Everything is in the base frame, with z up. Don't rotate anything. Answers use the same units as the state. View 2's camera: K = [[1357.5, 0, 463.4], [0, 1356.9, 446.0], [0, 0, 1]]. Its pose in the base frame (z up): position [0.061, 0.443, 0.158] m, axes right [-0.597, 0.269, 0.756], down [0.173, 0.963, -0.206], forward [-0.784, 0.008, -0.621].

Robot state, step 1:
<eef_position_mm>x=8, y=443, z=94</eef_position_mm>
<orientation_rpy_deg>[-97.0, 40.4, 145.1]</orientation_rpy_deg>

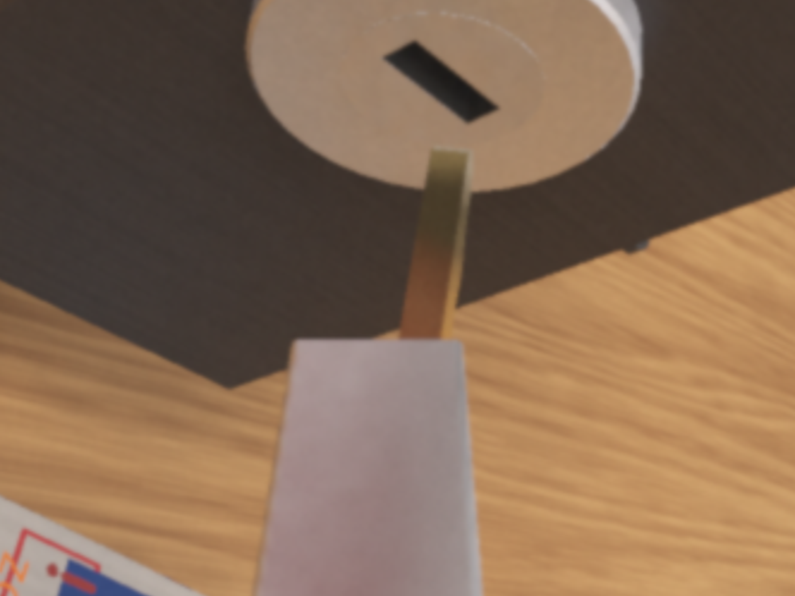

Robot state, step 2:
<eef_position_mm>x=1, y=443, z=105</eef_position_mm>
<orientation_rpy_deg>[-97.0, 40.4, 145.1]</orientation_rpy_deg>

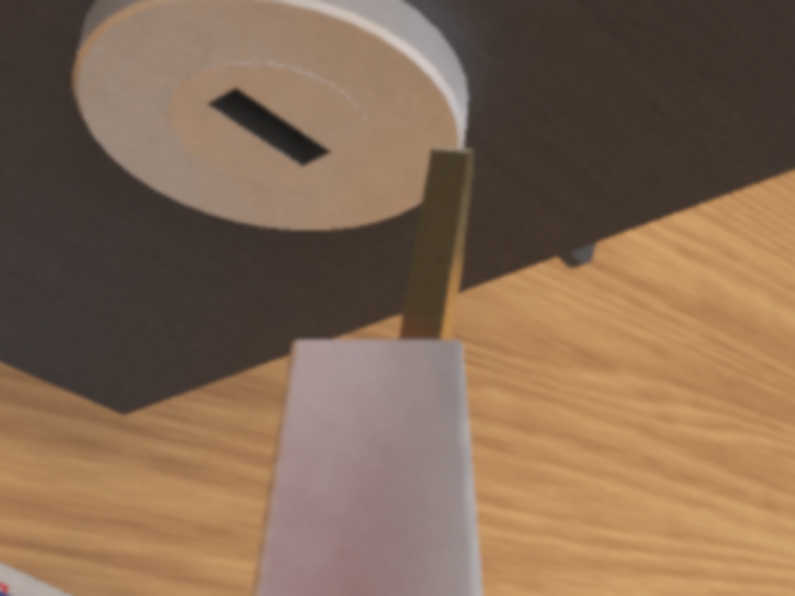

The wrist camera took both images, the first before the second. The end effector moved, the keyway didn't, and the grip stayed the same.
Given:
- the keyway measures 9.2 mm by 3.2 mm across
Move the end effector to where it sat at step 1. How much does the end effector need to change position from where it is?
x=7, y=0, z=-11

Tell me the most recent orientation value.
[-97.0, 40.4, 145.1]
